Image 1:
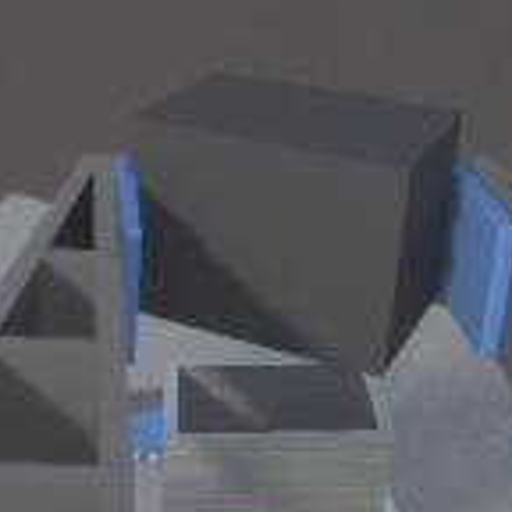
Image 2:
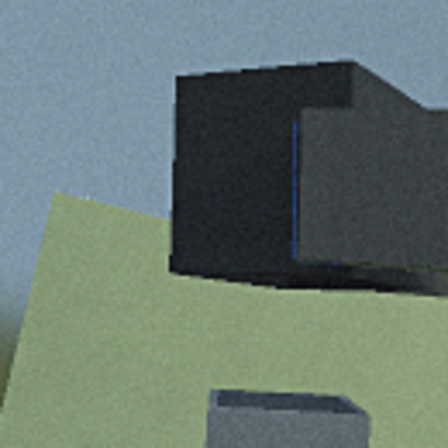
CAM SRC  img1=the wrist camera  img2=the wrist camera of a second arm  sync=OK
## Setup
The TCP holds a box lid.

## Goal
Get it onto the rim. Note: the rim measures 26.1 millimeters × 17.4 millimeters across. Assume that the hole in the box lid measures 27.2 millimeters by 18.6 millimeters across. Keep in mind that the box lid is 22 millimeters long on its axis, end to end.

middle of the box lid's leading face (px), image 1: [284, 304]
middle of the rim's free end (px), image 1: [274, 396]
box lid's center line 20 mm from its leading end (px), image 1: [300, 134]
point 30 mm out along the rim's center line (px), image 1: [288, 159]
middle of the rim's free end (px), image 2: [282, 400]
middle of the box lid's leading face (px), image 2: [311, 283]
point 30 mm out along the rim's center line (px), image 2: [294, 144]
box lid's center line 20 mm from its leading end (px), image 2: [315, 114]
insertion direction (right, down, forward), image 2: [-0.05, 1.00, -0.01]
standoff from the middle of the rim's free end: 13.8 mm
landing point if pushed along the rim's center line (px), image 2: [305, 402]
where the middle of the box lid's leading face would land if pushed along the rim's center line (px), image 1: [277, 408]

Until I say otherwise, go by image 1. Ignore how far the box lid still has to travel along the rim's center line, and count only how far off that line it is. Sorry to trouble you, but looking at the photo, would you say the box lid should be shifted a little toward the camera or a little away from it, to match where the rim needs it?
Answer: away

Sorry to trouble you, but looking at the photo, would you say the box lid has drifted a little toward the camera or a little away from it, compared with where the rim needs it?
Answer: toward

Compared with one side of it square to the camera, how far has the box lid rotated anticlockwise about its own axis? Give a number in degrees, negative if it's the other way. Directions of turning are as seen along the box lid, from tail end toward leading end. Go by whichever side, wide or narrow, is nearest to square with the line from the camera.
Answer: -20

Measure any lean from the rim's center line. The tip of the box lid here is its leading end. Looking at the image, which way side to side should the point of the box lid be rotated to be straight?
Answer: Right

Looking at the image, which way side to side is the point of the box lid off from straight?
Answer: Left

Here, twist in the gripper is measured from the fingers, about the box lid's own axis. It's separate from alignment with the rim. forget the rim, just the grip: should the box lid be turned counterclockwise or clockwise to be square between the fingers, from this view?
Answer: counterclockwise

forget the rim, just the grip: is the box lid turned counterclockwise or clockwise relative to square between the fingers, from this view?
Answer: clockwise

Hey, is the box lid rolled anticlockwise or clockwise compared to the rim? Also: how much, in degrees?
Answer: clockwise, 28°

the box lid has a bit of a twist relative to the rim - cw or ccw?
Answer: cw

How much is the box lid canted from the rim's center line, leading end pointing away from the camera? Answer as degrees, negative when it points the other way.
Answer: -1

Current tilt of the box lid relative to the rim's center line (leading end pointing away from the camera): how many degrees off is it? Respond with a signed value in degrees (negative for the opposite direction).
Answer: -1
